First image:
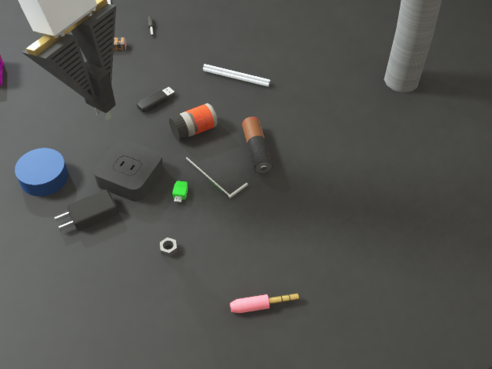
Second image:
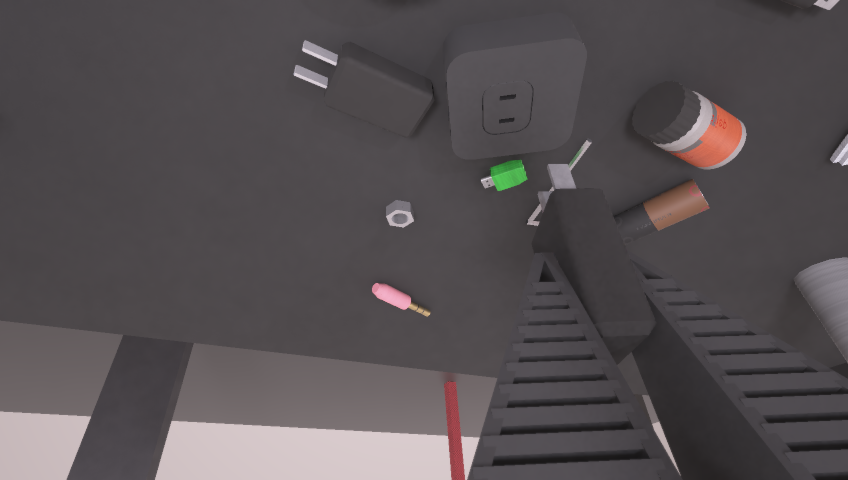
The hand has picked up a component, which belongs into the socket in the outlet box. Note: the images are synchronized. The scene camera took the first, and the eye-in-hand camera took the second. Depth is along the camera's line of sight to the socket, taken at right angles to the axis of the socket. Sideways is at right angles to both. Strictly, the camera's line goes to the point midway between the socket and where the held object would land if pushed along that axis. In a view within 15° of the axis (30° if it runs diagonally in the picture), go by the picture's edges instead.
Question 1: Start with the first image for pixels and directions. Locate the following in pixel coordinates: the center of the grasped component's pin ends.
(103, 116)
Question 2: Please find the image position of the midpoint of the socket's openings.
(127, 165)
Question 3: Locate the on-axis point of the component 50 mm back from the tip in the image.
(94, 78)
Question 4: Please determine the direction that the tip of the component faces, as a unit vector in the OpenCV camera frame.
[-0.02, 0.62, 0.78]
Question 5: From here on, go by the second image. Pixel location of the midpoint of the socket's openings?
(507, 109)
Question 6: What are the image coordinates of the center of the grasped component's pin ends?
(551, 178)
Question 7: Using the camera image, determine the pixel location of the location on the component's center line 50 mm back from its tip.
(595, 315)
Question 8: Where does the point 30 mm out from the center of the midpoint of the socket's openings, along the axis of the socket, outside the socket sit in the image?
(519, 154)
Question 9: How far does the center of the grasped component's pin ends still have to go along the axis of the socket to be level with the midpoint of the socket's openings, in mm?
63.5 mm
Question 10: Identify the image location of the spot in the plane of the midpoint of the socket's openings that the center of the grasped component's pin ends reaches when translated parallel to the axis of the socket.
(517, 70)
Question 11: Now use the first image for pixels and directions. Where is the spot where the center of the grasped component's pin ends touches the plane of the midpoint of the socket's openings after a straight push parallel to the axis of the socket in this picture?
(114, 157)
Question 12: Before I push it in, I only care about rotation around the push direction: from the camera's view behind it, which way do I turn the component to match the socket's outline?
Counterclockwise
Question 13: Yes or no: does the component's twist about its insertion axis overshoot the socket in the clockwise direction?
Yes
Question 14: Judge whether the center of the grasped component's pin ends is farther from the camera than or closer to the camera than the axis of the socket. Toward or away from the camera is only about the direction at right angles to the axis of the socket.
Farther
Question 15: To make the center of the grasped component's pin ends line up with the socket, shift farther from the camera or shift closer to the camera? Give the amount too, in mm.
Closer, 15.2 mm
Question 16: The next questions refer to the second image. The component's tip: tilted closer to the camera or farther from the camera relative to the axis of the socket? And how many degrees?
0°
